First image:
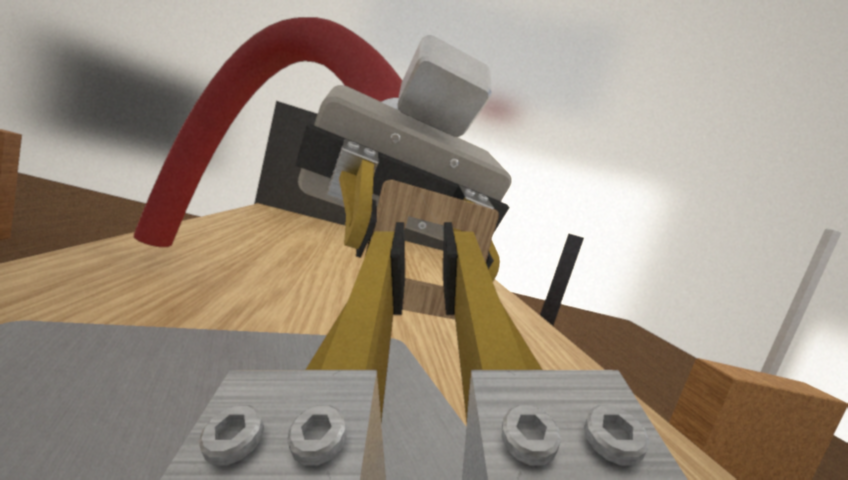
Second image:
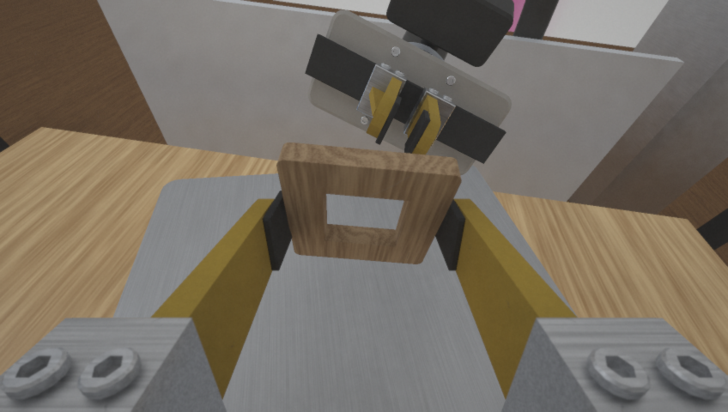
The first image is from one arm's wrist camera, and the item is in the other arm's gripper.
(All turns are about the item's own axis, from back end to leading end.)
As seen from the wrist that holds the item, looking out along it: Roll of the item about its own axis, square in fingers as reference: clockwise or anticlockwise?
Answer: Clockwise
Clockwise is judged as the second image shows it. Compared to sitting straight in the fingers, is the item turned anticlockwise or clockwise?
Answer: Clockwise
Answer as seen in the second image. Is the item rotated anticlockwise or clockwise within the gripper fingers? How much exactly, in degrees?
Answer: Clockwise, 5 deg
